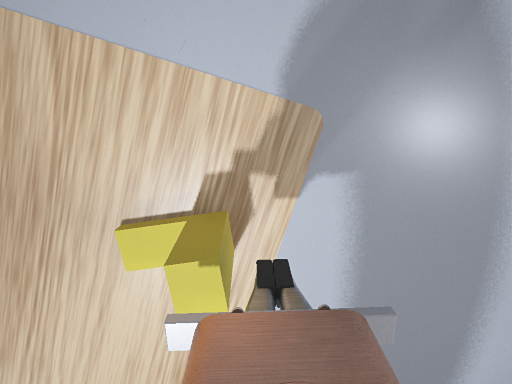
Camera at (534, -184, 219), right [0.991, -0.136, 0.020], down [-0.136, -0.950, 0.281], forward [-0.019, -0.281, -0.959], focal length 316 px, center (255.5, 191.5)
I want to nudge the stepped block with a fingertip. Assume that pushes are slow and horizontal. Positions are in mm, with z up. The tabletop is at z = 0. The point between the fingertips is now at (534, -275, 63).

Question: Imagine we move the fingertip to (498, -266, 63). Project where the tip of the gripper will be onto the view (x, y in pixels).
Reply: (204, 263)

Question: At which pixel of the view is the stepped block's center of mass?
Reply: (194, 253)

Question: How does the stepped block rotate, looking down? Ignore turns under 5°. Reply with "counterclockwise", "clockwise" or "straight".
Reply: counterclockwise

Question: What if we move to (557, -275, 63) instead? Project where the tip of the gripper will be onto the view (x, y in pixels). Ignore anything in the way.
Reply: (313, 263)
